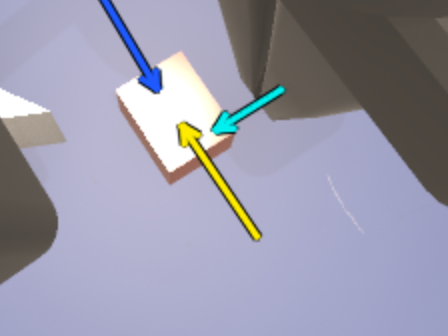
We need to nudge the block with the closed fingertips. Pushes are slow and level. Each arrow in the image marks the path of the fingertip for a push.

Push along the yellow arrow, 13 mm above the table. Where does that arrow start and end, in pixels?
From [257, 236] to [182, 126]

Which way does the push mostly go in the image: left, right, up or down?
up

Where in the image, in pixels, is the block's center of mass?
[175, 120]

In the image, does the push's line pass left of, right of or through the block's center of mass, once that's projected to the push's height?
Through it

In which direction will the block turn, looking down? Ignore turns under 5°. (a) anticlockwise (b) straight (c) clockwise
b
